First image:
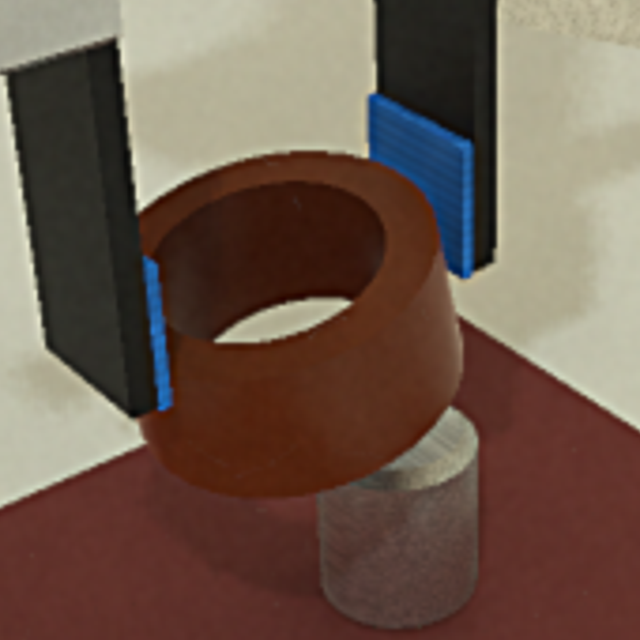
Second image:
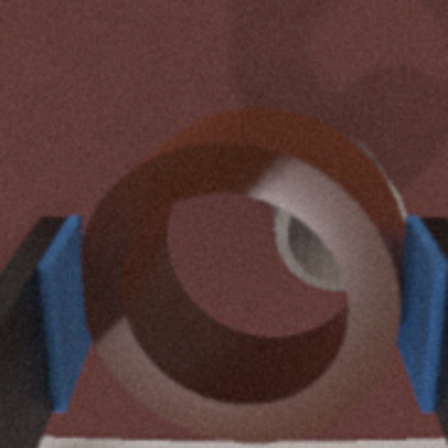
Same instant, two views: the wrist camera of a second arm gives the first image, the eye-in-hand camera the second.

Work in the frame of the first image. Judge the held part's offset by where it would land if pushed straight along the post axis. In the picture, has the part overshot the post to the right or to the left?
It has overshot to the left.
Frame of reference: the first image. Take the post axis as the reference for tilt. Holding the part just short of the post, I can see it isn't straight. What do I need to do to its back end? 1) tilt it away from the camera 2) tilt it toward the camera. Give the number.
1
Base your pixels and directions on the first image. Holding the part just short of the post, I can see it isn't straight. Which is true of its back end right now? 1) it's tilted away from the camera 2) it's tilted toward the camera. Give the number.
2
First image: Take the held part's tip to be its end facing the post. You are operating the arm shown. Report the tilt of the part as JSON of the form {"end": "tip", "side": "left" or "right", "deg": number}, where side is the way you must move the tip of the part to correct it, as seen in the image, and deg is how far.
{"end": "tip", "side": "left", "deg": 9}
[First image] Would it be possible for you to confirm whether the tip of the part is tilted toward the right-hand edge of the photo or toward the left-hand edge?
It is tilted toward the right-hand edge.
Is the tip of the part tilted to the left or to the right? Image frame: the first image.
The tip is tilted to the right.
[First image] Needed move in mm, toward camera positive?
-5.8 mm
